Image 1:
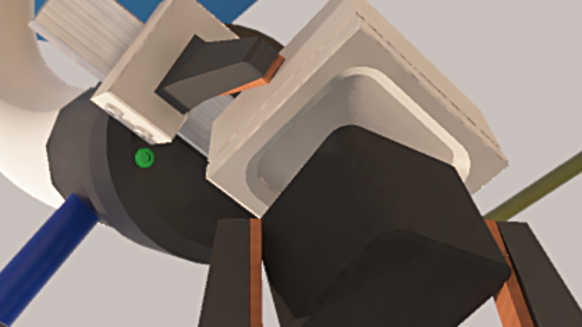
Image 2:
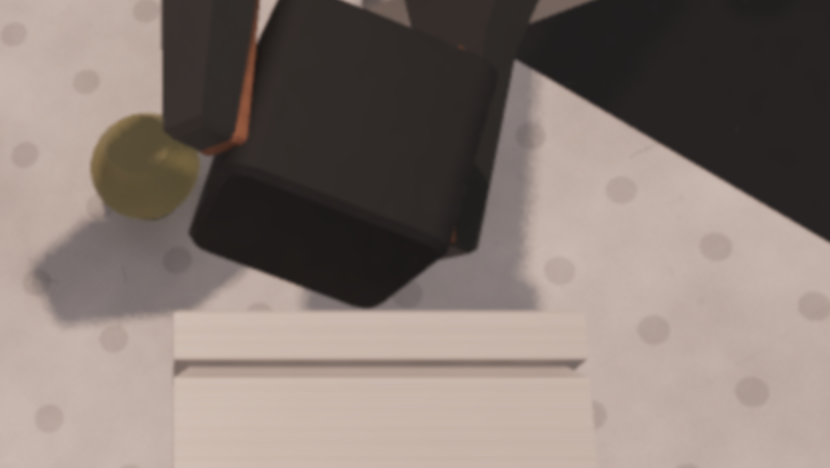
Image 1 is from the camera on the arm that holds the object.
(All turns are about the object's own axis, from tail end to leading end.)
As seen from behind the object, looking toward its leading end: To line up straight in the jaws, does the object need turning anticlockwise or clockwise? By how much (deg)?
Anticlockwise, 32°
